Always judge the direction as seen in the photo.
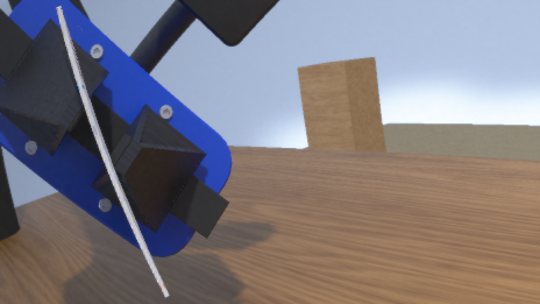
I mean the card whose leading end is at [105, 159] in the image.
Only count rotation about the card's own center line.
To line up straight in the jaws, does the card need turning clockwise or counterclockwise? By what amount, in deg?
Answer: 31° counterclockwise
